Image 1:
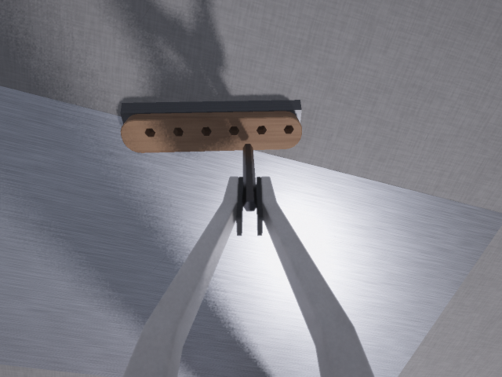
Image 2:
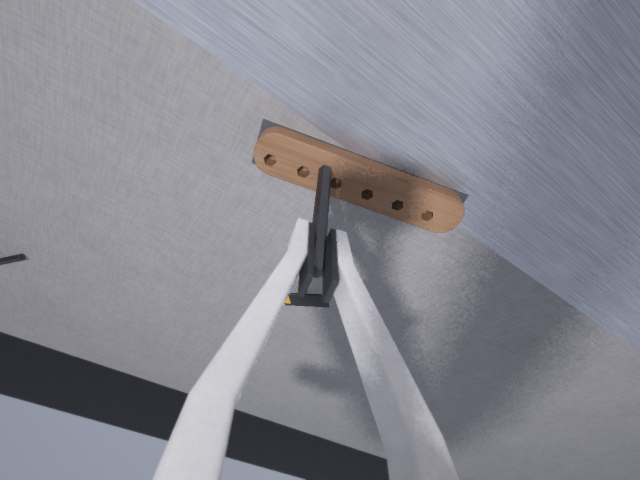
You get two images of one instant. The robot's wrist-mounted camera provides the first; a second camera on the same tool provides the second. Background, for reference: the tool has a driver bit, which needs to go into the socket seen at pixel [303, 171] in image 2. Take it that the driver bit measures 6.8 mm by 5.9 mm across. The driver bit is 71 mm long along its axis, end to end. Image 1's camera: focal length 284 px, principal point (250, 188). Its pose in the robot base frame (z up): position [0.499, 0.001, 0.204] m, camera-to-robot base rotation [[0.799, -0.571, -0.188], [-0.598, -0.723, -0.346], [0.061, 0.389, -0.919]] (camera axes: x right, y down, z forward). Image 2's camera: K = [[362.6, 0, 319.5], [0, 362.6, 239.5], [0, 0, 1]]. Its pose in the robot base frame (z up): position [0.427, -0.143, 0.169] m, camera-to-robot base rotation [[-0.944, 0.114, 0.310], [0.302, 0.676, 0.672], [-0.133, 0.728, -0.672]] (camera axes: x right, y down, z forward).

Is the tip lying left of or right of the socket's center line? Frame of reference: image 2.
Right
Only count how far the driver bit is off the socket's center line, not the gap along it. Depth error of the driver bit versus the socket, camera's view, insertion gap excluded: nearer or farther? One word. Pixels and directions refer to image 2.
nearer
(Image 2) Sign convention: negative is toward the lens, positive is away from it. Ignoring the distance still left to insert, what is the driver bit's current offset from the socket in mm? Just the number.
-7.0
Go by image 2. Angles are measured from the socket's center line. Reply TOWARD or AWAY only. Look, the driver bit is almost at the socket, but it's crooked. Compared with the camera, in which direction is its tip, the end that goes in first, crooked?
TOWARD
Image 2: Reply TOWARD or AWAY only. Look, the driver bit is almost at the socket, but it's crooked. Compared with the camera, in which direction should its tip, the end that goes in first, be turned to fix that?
AWAY
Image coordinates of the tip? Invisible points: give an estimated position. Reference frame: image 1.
(247, 147)
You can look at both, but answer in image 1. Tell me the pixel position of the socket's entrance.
(261, 130)
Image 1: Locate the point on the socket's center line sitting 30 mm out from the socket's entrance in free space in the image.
(266, 151)
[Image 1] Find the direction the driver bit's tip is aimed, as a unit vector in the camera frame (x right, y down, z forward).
[-0.03, -0.49, 0.87]
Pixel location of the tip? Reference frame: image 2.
(325, 170)
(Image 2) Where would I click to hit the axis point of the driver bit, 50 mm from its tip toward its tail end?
(319, 234)
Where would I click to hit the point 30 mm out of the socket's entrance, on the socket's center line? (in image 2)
(296, 199)
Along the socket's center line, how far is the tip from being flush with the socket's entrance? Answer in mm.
7.9 mm
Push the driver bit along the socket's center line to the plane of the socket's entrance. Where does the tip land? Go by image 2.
(325, 163)
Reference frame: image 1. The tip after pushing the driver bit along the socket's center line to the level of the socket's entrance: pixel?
(247, 142)
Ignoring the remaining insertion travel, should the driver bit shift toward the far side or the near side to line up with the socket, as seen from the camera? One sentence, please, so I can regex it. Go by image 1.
It should shift toward the near side.
